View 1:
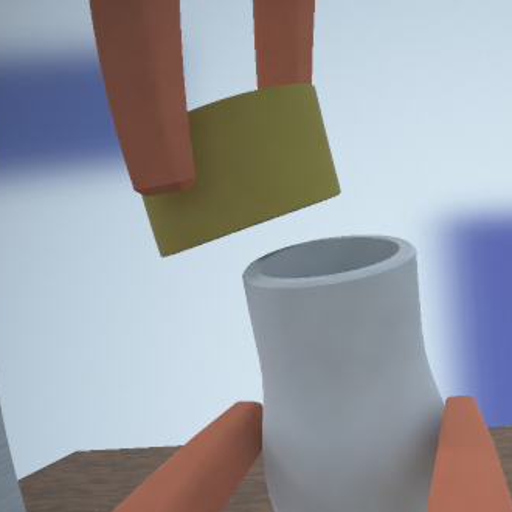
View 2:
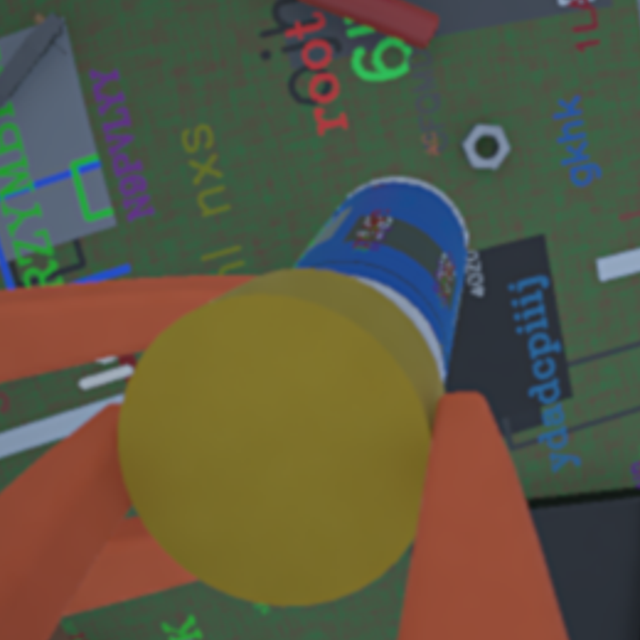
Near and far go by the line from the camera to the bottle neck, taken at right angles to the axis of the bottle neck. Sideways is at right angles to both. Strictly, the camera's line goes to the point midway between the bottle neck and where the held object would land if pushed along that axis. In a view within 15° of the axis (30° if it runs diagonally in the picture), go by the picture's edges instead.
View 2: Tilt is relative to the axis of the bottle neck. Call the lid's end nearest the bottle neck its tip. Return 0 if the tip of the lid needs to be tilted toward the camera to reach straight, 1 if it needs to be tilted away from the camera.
0
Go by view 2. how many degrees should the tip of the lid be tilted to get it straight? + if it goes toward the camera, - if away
+10°
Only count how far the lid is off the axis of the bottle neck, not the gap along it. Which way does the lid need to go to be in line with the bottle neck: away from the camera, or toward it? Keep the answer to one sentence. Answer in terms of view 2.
It needs to go away from the camera.
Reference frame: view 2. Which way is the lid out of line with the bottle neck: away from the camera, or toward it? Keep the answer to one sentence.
It is out of line toward the camera.
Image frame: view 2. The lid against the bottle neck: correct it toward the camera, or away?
away
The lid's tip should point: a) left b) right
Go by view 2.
a
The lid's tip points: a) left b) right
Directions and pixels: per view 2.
b
